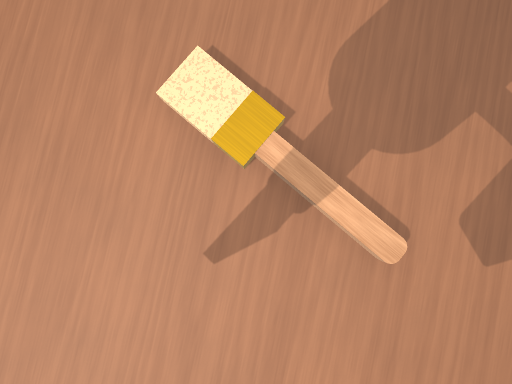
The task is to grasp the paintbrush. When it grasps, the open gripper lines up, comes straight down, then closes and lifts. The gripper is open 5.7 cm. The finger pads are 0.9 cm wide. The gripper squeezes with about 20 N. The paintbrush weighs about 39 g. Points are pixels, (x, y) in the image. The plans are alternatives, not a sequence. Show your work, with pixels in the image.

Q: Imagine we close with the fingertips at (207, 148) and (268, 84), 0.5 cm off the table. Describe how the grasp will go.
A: Way in: clear.
The fingers overlap it by 0.8 cm from their tips.
Width at the pads: 3.9 cm
Once gripped, the pads press on it head-on.
Weight: about 39 g
Center of mass: (267, 146), 2.8 cm horizontally from the middle of where it's gripped
The pads can hold that.
Answer: It's held firmly, and lifts cleanly.

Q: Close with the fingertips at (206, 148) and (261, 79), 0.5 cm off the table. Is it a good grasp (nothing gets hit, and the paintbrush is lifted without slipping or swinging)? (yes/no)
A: Way in: clear.
The fingers overlap it by 0.8 cm from their tips.
Width at the pads: 3.9 cm
Once gripped, the pads press on it head-on.
Weight: about 39 g
Center of mass: (267, 146), 2.9 cm horizontally from the middle of where it's gripped
The pads can hold that.
Answer: yes

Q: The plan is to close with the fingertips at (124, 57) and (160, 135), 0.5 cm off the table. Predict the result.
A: Way in: clear.
Between the pads: nothing. They close 0.6 cm to the side of it.
Answer: The fingers miss it, and close on air.
